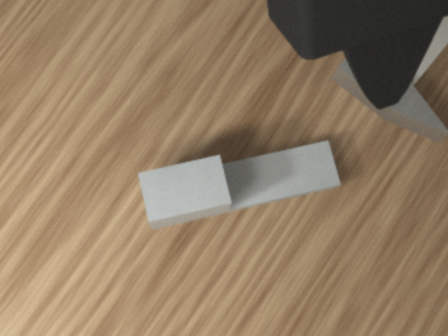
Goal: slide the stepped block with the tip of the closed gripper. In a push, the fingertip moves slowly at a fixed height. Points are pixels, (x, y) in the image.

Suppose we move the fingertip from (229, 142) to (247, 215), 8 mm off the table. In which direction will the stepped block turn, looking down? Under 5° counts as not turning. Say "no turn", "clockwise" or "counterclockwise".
clockwise
